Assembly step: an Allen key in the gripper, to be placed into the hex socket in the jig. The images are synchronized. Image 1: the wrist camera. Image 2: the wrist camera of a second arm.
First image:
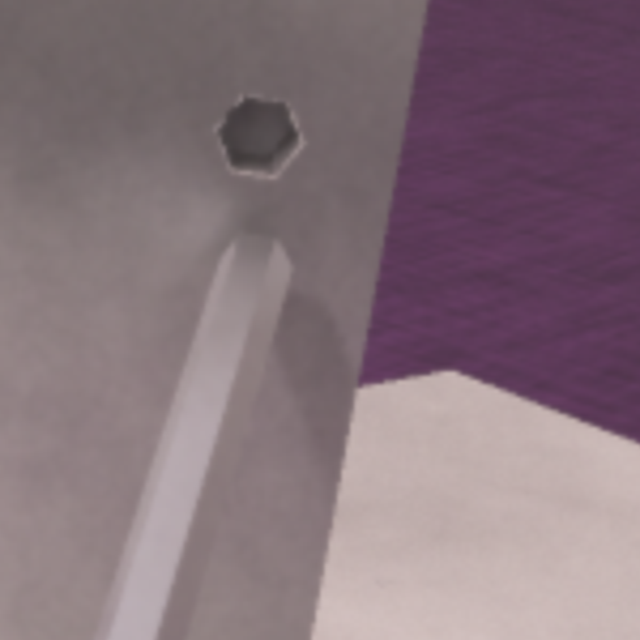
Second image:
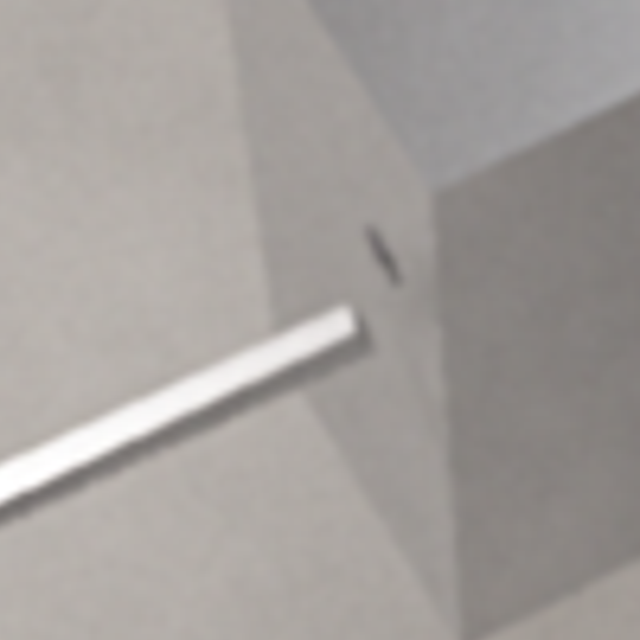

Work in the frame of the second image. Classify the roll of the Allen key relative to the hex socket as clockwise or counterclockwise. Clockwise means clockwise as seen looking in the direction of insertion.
Counterclockwise
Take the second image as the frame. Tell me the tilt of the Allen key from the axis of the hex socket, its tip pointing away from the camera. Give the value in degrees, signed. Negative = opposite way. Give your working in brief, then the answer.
If it were straight, the Allen key would be seen about 79° from end-on
It's seen about 99° from end-on
Its back end leans 99 - 79 = 20° away from the camera, so its tip points towards the camera
Answer: -20
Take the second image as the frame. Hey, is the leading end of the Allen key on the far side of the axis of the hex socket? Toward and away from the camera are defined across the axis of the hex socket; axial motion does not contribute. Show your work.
The second image: tip at (363, 328), hex socket at (383, 257)
The first image: tip at (257, 260), hex socket at (259, 136)
Let g be the gap along the axis, d the offset away from the second image's camera, and s the offset downward in the second image
s ≈ 4.0 mm
In the second image it looks 3.7 mm out along the axis: 0.98 g + 0.21 d = 3.7
In the first image it looks -2.4 mm across the axis (right is positive): -0.82 d + 0.57 s = -2.4
Solving: g = 2.6 mm, d = 5.7 mm
Answer: Yes
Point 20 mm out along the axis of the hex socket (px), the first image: (286, 218)
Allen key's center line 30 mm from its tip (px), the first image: (165, 559)
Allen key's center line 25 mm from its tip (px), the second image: (63, 469)
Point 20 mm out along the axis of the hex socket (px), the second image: (137, 377)
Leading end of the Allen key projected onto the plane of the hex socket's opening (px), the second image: (393, 313)
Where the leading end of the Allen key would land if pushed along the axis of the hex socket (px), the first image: (254, 249)
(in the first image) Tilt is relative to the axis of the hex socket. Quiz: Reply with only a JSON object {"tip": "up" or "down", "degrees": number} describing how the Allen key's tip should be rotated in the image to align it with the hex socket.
{"tip": "down", "degrees": 16}
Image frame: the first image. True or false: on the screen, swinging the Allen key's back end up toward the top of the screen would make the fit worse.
False
